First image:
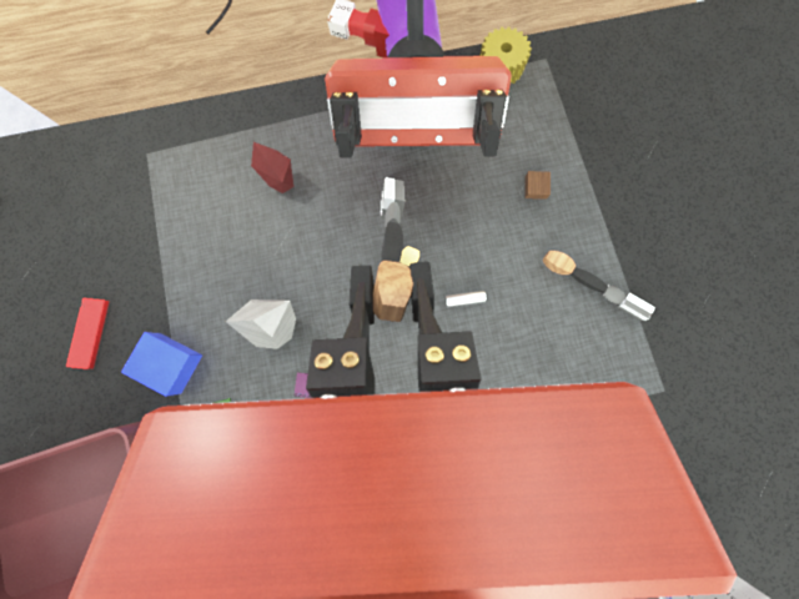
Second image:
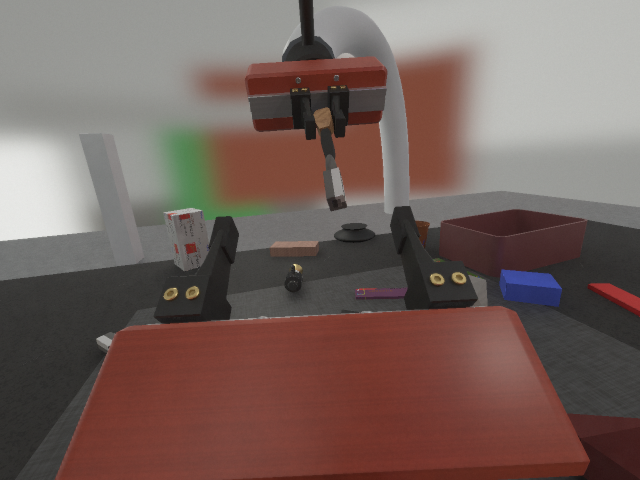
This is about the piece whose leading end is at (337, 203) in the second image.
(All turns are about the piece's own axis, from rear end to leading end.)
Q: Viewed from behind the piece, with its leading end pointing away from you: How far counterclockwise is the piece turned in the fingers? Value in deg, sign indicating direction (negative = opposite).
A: -14
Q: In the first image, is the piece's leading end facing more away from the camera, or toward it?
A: away
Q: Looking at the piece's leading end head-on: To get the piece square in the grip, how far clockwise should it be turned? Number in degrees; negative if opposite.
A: +14
